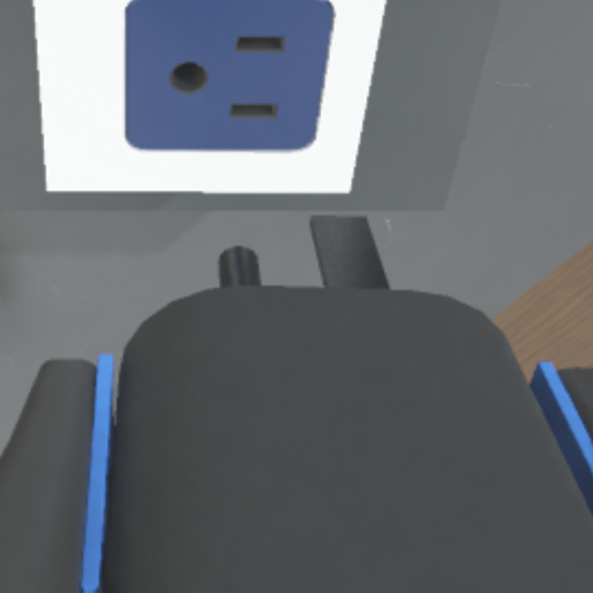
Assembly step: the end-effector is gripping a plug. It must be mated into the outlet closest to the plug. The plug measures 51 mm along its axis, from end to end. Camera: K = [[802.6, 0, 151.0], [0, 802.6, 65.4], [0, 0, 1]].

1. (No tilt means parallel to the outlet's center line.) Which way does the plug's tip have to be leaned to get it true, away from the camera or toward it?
Toward

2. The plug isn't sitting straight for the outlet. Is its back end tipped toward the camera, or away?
Toward

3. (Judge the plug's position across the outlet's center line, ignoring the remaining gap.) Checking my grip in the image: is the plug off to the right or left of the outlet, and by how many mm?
Right, 4 mm

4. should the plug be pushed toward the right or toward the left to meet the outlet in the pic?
toward the left

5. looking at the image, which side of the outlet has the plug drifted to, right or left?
right
